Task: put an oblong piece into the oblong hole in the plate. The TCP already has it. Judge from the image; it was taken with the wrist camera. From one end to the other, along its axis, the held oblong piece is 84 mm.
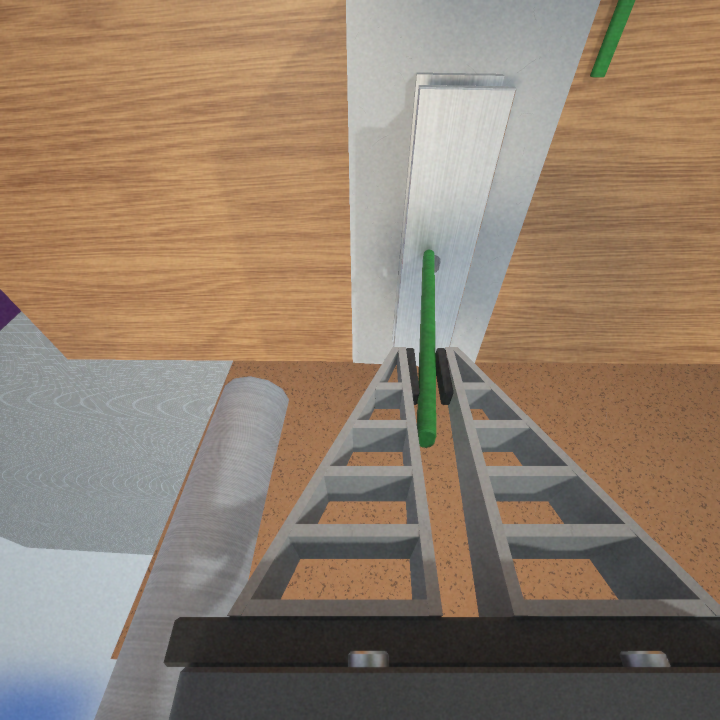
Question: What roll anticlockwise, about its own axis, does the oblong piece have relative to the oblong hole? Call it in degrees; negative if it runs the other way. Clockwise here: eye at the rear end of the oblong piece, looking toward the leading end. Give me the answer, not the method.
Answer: 0
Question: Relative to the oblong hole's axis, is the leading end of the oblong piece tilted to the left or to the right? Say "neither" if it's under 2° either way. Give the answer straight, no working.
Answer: Right
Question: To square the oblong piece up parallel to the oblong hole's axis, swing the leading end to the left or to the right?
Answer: Left
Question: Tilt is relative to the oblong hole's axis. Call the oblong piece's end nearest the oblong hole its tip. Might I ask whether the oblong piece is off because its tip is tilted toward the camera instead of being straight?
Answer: No
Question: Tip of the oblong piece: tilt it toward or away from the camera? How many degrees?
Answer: Toward, 3°
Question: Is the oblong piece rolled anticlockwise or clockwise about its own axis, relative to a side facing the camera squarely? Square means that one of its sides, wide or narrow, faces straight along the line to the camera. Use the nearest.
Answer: Clockwise
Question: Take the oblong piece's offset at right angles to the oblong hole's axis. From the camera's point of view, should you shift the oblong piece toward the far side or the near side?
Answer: The far side
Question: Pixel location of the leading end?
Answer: (428,257)
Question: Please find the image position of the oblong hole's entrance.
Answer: (433,264)
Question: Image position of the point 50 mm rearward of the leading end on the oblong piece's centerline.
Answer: (427,341)
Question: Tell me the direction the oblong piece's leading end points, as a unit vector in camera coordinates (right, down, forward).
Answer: [0.14, -0.70, 0.70]
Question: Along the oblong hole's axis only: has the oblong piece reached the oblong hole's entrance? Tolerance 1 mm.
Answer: Yes
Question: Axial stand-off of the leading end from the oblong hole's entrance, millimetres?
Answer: 0.4 mm
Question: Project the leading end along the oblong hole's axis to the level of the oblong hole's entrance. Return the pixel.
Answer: (428,257)
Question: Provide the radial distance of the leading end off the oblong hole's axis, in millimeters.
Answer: 4.0 mm
